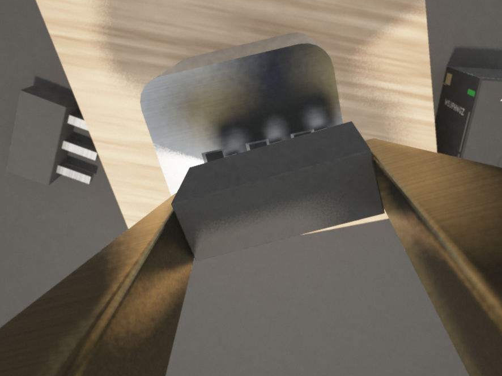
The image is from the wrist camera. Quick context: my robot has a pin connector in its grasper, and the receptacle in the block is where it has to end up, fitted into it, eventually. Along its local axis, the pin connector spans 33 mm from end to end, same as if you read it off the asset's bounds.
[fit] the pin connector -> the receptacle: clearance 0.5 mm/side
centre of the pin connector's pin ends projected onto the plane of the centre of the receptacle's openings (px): (276, 147)
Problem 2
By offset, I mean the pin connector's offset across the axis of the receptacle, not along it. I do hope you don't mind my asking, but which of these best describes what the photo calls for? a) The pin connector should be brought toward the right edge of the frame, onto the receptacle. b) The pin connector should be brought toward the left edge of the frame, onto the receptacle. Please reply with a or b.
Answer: b
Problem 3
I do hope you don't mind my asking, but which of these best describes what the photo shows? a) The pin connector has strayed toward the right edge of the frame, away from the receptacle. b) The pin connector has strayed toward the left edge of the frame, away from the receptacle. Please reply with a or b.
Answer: a
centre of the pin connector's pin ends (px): (276, 149)
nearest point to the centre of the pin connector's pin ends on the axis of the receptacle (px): (259, 154)
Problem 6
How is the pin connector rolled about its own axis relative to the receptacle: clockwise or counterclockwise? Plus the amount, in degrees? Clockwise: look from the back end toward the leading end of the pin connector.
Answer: 4° counterclockwise
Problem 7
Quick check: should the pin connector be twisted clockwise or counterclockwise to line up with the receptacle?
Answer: clockwise
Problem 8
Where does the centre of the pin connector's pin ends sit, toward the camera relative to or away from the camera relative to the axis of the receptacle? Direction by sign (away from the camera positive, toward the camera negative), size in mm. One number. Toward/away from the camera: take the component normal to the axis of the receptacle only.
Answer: -1.5
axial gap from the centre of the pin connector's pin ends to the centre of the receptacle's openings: 1.6 mm
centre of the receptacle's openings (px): (259, 152)
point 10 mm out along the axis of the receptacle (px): (258, 166)
